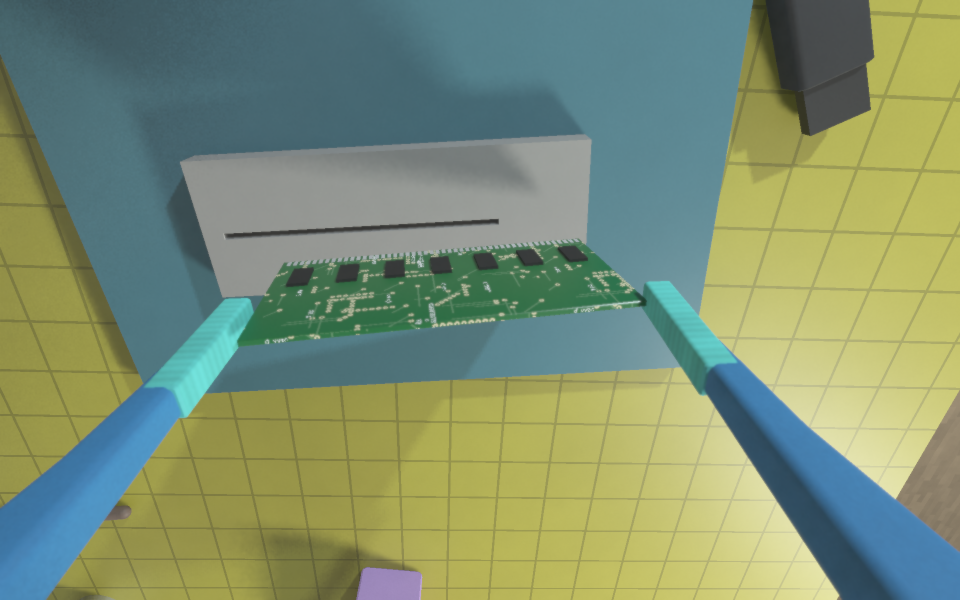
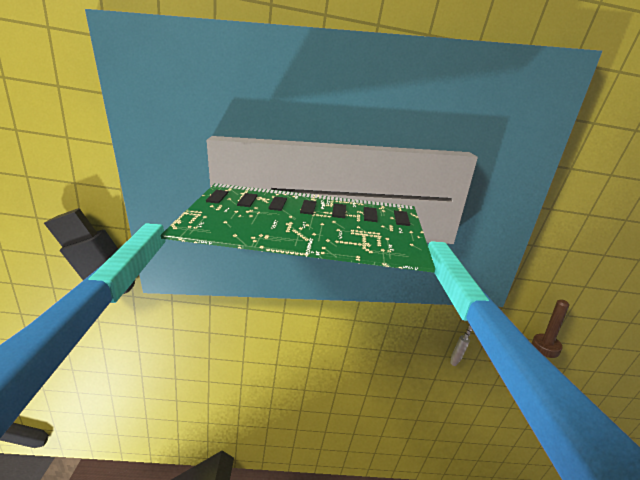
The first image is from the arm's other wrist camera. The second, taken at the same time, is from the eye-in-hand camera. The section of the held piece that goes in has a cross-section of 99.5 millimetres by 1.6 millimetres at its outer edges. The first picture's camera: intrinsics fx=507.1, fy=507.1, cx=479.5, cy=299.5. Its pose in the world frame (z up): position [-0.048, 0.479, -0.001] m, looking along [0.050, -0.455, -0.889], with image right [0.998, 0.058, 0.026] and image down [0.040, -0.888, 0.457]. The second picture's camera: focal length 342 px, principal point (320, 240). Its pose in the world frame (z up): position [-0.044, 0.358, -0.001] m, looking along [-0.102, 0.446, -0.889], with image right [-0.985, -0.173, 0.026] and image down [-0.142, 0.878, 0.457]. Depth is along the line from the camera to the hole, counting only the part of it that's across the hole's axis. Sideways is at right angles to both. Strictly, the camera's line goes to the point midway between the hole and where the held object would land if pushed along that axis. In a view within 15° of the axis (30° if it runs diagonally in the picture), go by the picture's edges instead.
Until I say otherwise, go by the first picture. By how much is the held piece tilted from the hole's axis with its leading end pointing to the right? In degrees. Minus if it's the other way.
-5.3
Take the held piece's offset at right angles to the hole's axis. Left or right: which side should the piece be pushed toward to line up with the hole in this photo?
left
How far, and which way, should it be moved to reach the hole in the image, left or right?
27 mm left
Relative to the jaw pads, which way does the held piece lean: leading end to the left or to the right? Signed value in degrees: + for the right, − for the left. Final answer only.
-7.0
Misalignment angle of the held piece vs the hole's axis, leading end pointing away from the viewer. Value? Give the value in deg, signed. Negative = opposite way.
5.6
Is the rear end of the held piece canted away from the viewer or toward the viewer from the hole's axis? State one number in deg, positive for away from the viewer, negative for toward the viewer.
-5.6
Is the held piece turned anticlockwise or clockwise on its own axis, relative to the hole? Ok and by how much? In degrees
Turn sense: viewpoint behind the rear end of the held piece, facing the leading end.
0.9 degrees clockwise
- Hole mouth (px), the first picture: (361, 229)
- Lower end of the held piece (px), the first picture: (436, 252)
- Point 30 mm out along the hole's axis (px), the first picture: (343, 261)
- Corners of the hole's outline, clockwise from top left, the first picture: (229, 233), (492, 219), (492, 224), (231, 239)
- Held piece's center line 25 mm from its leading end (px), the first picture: (442, 278)
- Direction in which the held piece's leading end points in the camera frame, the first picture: [-0.15, -0.40, 0.90]
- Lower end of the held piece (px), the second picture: (313, 195)
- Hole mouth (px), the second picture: (363, 194)
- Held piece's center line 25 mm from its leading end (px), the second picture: (306, 217)
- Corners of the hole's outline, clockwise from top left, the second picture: (275, 188), (449, 197), (448, 201), (275, 191)
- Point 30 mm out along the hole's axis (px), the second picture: (372, 216)
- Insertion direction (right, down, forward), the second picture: [-0.03, -0.46, 0.89]
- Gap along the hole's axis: 17 mm
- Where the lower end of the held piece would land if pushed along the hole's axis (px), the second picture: (312, 185)
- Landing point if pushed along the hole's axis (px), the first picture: (438, 235)
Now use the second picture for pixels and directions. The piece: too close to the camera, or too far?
Too close
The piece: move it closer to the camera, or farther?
Farther
